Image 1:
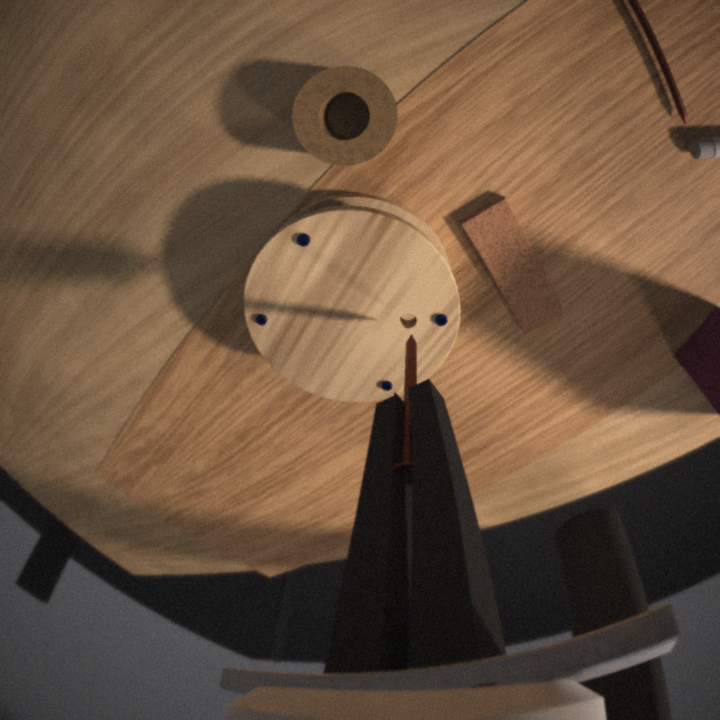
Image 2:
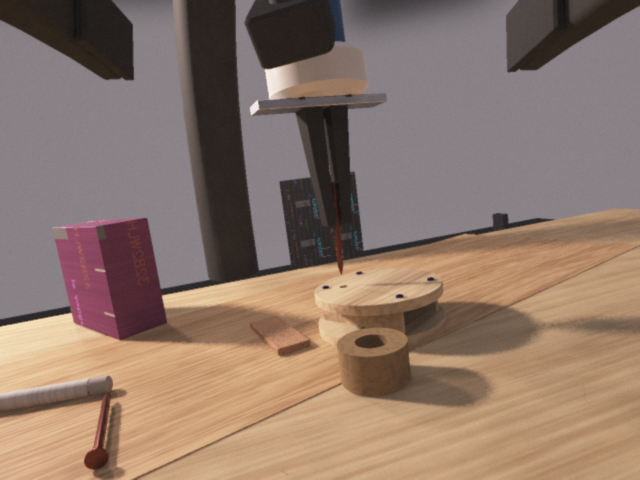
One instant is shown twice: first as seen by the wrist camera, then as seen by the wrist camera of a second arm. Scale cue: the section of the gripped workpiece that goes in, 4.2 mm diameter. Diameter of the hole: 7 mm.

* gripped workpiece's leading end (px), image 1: (411, 335)
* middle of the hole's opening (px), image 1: (408, 320)
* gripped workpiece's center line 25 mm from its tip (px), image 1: (410, 375)
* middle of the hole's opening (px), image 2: (344, 286)
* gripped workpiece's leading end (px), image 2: (341, 275)
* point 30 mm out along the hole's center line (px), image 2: (339, 245)
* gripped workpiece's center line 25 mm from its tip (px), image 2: (338, 240)
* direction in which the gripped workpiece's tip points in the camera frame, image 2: [0.09, 0.99, 0.14]
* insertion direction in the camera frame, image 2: [0.13, 0.98, 0.16]
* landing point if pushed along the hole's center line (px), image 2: (342, 286)
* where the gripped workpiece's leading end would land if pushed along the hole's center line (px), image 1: (410, 324)
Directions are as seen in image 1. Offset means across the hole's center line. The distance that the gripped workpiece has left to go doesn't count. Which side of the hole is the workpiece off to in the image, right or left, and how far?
Right, 1.0 mm
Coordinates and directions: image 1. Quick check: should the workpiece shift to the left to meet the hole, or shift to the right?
It should shift to the left.
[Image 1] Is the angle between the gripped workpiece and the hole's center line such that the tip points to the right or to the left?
right
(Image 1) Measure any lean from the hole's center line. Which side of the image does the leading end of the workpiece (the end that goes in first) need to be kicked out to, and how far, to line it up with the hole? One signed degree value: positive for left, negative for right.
2°
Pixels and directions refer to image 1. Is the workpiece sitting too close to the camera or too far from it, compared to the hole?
Too far
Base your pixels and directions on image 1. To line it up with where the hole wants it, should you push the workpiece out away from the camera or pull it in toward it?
Pull in
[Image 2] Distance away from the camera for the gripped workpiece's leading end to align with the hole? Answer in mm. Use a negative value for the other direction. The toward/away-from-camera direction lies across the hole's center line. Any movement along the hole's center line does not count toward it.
-1.8
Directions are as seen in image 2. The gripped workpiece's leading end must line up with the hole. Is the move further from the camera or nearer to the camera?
nearer
